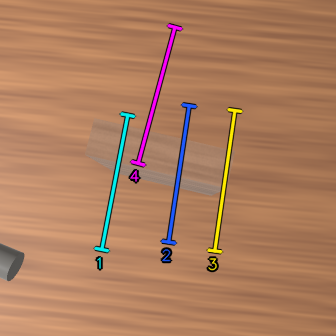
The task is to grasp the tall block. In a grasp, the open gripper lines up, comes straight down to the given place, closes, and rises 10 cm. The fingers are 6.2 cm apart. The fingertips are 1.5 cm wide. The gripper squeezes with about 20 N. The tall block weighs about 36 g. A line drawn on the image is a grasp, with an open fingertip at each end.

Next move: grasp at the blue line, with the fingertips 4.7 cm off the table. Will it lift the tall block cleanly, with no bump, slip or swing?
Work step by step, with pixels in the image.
Open fingertips: (168, 242) and (189, 105)
Way in: clear.
The fingers overlap it by 2.8 cm from their tips.
Width at the pads: 1.6 cm
Once gripped, the pads press on it head-on.
Weight: about 36 g
Center of mass: (164, 164), 0.8 cm horizontally from the middle of where it's gripped
The pads can hold that.
Answer: Yes
